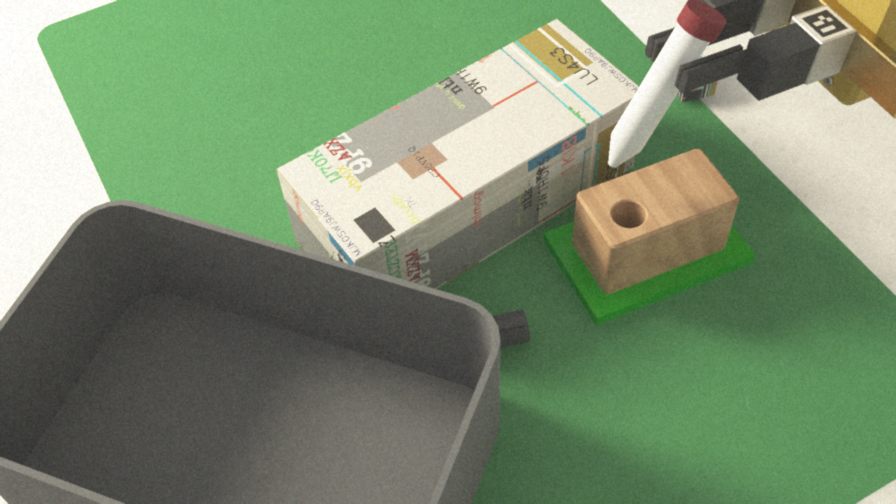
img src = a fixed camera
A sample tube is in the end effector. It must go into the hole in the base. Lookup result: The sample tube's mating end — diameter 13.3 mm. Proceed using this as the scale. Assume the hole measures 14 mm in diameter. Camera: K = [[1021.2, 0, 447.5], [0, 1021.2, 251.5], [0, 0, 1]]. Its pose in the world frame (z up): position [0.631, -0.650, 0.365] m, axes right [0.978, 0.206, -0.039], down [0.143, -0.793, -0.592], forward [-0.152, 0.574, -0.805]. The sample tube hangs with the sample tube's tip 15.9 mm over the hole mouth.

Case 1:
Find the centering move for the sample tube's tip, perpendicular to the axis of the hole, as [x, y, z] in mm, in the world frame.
[9.4, -10.8, 0.0]
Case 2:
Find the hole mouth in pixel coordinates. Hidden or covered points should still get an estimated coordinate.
[628, 213]
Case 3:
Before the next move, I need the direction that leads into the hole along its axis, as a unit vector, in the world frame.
[0.00, 0.00, -1.00]
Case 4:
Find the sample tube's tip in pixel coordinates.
[612, 164]
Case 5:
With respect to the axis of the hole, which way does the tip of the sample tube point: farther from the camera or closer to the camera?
closer
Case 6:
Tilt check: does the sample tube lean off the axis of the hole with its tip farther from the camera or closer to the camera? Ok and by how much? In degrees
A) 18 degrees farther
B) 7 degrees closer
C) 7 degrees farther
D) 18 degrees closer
D
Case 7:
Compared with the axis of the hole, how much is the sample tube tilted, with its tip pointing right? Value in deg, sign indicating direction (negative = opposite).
-21
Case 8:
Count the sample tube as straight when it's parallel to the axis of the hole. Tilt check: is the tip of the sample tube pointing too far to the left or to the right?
left
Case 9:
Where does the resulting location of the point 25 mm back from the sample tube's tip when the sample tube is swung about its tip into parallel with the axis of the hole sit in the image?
[618, 121]
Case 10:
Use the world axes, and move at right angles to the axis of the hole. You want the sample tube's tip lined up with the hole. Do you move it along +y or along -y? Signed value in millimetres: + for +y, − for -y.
-11
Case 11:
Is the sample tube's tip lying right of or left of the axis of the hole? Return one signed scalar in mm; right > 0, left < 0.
-9
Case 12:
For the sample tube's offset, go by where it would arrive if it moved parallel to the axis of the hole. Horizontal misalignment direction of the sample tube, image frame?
left
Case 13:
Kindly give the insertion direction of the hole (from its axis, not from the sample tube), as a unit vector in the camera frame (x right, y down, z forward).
[0.04, 0.59, 0.80]
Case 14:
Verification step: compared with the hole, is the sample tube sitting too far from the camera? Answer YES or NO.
YES
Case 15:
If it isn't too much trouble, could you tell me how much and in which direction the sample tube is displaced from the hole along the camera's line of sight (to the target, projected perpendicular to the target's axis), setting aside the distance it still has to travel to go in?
11 mm away from the camera
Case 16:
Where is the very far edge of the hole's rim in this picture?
[630, 200]
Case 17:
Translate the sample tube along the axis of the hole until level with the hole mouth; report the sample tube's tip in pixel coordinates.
[608, 190]
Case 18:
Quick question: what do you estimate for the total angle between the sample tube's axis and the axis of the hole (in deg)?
27
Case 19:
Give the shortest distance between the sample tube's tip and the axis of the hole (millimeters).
14
